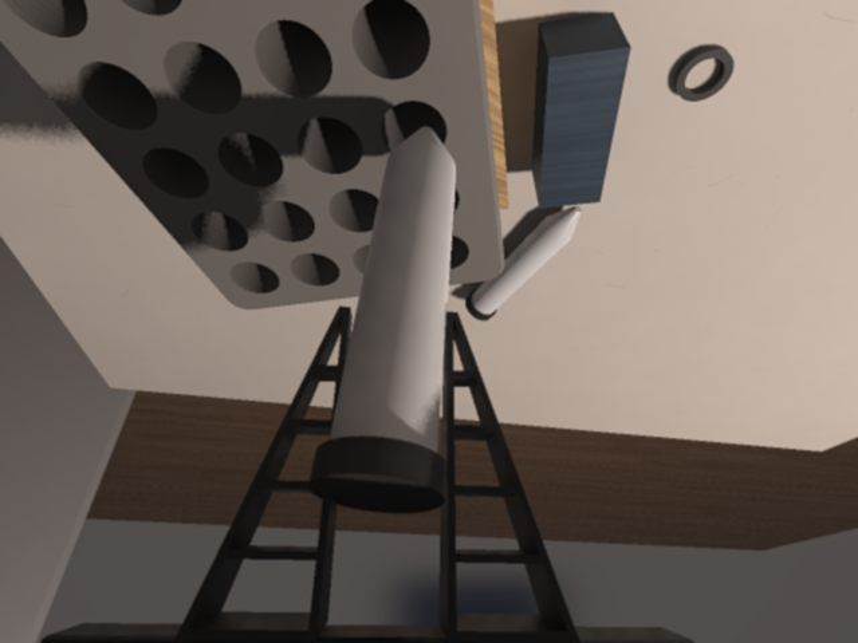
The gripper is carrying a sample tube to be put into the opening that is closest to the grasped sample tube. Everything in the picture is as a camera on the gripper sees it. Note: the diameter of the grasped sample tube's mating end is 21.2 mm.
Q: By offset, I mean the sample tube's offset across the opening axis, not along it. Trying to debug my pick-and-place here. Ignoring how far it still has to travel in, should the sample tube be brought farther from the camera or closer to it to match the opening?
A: Farther
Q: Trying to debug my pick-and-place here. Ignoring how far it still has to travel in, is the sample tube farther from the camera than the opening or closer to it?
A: Closer
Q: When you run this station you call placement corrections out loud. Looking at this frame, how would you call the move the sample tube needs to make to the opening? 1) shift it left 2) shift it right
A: 1
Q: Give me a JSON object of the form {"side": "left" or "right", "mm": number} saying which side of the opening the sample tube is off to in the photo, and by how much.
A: {"side": "right", "mm": 4.0}
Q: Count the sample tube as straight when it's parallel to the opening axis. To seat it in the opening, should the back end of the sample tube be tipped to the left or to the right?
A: right
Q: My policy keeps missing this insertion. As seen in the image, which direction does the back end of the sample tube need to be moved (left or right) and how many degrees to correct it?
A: Right, 4 degrees
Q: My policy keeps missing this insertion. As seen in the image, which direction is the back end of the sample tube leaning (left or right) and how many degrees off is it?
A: Left, 4 degrees
